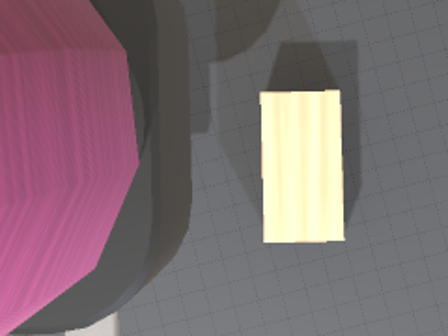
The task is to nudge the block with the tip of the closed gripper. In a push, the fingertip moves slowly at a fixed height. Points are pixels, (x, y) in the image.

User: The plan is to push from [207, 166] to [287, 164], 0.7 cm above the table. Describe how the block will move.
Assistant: It slides along with almost no turn.
